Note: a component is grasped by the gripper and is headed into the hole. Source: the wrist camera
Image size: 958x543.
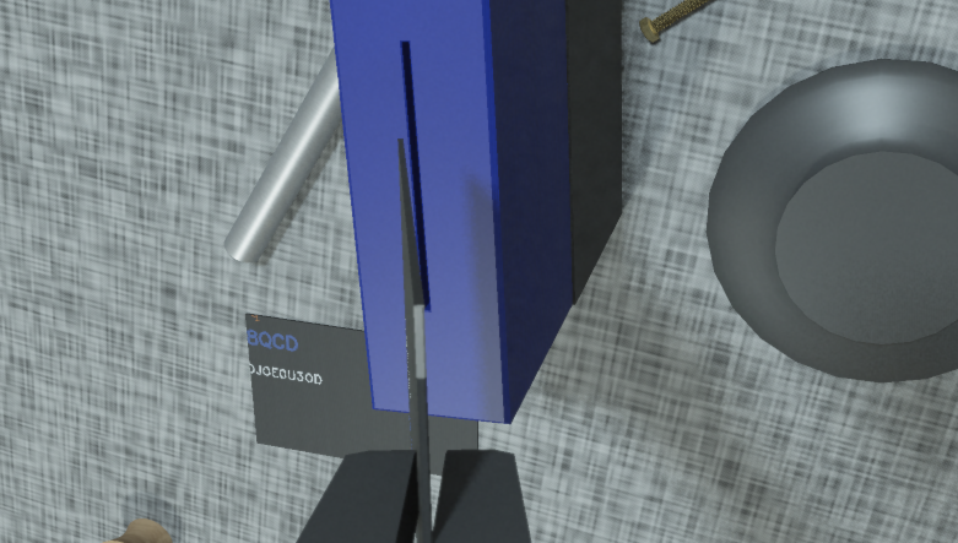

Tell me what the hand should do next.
Swing the component's tail end 22° to the left and 8° toward the bottom of the picture, pivoting on its tip. Move the component 10 mm to the left and 8 mm toward the top of the picture. Then slide it straight in.
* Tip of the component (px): (406, 298)
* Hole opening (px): (416, 183)
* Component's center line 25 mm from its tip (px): (411, 351)
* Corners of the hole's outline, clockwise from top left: (401, 46), (409, 46), (429, 307), (422, 306)
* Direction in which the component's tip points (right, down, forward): [-0.12, -0.26, 0.96]
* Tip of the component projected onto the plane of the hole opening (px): (467, 226)
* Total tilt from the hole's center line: 24°
